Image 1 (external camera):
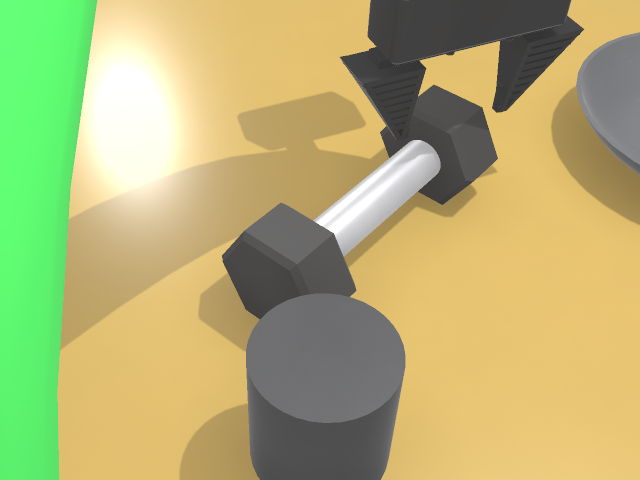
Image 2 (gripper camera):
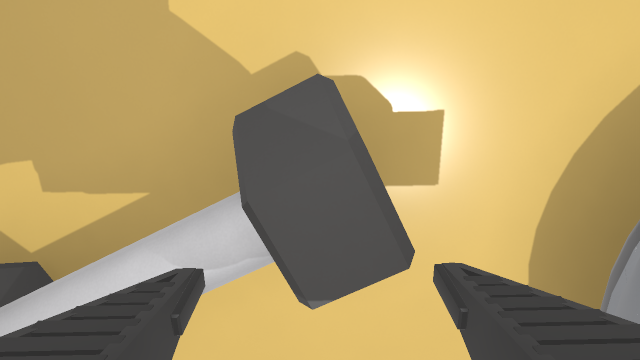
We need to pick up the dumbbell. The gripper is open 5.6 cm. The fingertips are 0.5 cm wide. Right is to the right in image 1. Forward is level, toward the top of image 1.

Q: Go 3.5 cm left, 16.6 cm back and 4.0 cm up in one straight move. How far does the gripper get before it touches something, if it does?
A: All the way
